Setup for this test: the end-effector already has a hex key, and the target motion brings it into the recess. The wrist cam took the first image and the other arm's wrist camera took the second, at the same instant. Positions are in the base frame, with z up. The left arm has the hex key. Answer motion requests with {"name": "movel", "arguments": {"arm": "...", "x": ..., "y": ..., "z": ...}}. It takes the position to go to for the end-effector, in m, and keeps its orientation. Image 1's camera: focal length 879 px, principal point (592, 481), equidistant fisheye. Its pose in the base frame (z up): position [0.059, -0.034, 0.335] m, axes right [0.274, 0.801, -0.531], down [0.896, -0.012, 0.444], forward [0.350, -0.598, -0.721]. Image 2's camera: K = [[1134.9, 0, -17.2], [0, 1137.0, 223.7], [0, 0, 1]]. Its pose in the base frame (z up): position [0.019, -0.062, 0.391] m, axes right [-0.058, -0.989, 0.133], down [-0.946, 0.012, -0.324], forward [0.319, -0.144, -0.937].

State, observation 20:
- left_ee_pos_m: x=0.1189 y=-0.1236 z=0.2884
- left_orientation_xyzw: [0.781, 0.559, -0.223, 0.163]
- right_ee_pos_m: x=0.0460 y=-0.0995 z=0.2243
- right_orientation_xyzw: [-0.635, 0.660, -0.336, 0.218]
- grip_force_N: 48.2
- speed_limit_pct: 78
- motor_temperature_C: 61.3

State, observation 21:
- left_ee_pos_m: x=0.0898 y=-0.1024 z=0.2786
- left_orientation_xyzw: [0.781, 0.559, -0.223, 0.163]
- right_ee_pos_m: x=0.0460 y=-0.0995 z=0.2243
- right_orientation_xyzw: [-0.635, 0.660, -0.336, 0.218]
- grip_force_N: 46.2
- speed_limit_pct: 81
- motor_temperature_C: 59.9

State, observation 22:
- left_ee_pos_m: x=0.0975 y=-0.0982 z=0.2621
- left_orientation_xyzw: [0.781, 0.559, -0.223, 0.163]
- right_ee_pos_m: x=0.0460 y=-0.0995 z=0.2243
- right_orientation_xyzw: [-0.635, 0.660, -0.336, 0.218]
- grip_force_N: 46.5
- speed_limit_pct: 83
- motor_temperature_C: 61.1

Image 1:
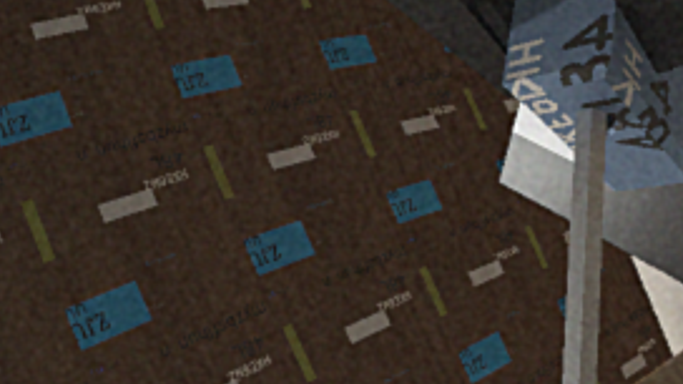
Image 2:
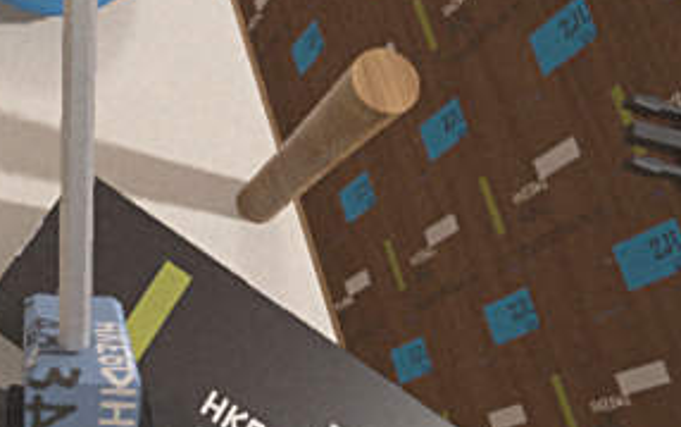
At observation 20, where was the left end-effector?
x=0.1189 y=-0.1236 z=0.2884

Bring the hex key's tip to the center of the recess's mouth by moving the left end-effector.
{"name": "movel", "arguments": {"arm": "left", "x": 0.0990, "y": -0.0991, "z": 0.2595}}
